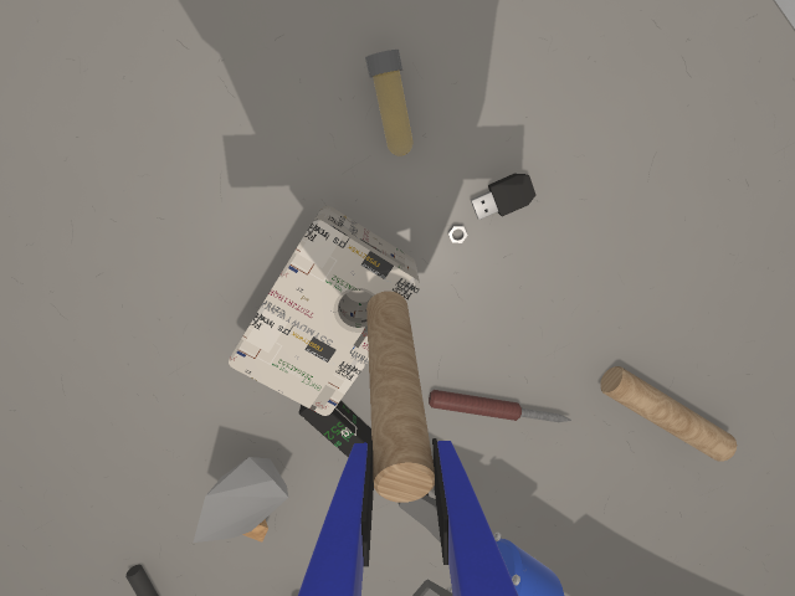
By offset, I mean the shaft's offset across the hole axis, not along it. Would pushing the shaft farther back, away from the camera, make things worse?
No

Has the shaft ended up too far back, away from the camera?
No

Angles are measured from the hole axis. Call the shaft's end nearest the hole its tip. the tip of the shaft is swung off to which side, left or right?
left

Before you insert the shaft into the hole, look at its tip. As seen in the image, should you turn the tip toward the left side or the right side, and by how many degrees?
The right side, 4 degrees

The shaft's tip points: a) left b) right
a

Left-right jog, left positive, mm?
14.7 mm

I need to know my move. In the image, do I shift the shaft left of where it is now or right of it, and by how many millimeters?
Left of it, 14.7 mm

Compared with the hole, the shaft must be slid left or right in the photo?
Left

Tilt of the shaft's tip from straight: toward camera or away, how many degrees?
Toward, 13°
